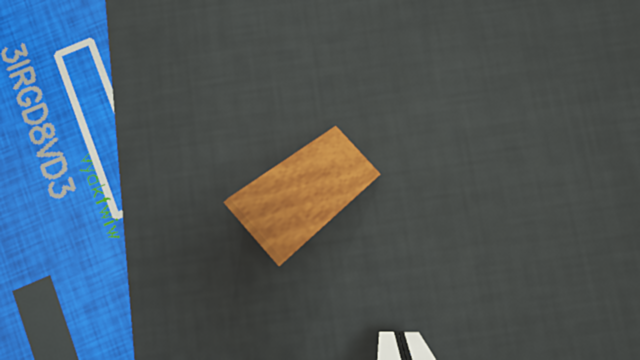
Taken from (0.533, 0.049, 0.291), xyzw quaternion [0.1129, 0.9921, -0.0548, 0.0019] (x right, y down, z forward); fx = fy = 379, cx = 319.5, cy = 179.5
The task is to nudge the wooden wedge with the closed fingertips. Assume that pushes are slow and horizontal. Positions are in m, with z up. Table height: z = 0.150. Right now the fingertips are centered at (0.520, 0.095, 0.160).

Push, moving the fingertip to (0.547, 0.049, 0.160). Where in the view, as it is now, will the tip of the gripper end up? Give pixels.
(285, 231)

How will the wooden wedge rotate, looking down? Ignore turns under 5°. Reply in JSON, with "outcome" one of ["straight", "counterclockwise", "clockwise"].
{"outcome": "clockwise"}
